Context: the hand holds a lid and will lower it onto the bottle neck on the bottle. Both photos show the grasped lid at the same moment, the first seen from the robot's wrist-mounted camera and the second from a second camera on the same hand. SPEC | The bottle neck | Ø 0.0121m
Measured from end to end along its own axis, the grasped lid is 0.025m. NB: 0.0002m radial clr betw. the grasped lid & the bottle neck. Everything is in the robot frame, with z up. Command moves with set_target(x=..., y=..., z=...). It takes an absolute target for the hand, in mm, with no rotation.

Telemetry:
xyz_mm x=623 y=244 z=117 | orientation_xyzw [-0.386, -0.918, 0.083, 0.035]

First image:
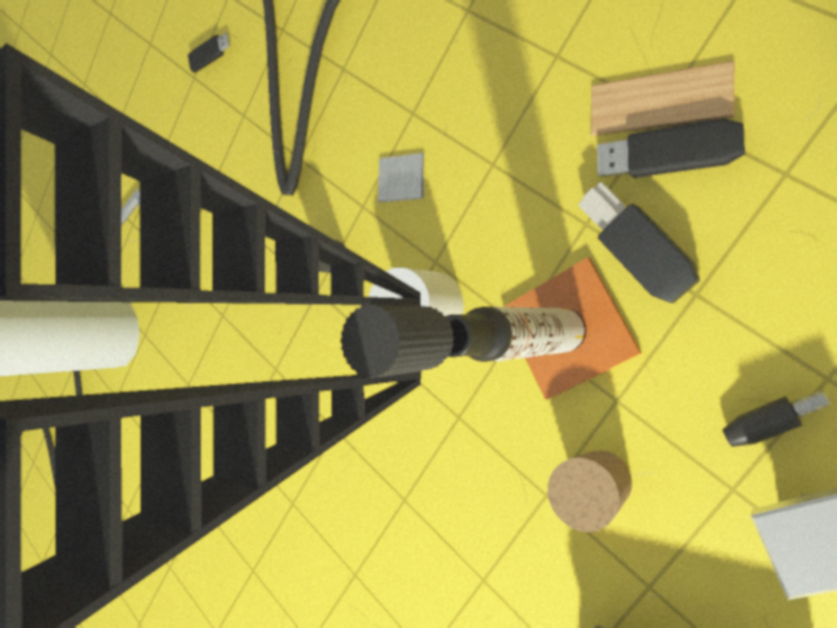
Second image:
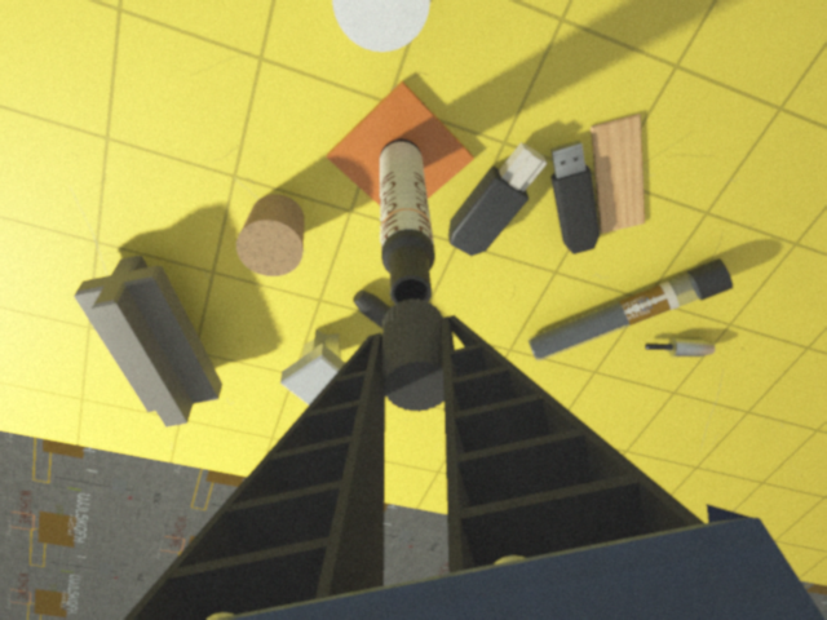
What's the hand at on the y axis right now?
244
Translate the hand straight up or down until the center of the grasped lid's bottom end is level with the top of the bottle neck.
set_target(x=623, y=244, z=103)
